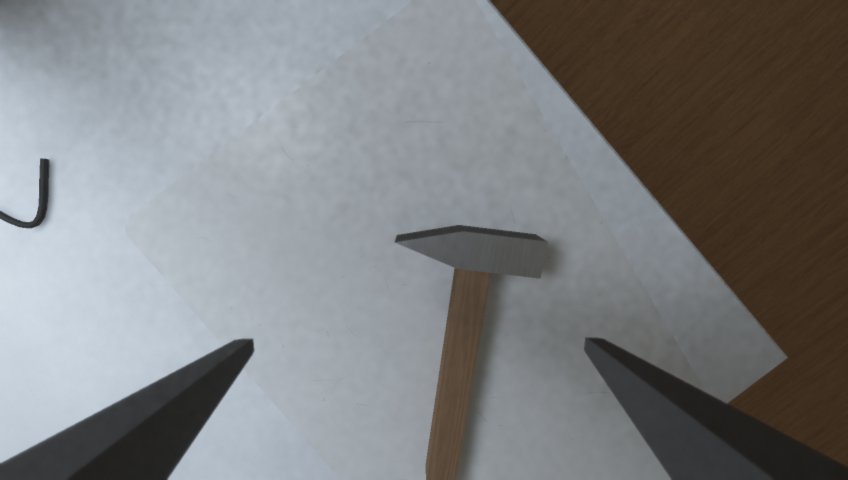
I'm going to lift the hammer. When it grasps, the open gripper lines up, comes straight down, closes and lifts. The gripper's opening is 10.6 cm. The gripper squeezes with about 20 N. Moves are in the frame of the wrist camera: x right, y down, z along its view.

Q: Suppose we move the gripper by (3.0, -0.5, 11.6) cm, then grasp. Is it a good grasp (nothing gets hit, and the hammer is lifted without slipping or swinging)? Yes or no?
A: Yes
